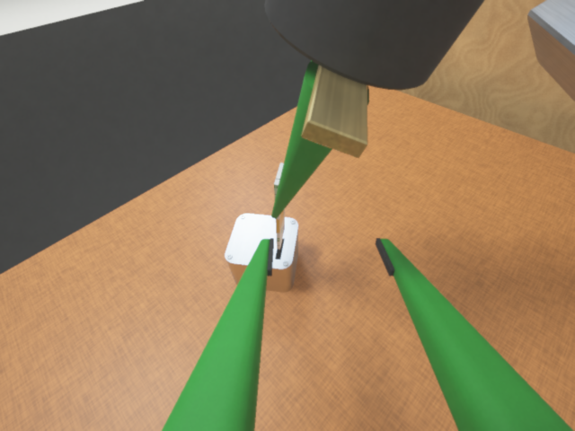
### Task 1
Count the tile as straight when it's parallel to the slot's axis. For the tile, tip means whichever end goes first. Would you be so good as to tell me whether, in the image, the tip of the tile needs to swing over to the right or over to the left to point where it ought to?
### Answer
It needs to swing 2° over to the right.
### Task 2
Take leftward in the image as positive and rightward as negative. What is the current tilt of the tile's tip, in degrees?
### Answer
2°
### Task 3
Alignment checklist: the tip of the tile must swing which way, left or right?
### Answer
right
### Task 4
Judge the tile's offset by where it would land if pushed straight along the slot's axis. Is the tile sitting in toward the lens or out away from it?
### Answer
in
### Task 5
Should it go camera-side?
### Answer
No.
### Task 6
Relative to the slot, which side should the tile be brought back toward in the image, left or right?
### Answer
Left
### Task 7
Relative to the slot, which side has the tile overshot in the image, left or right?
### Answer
Right
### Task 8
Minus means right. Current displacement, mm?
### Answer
-1.7 mm
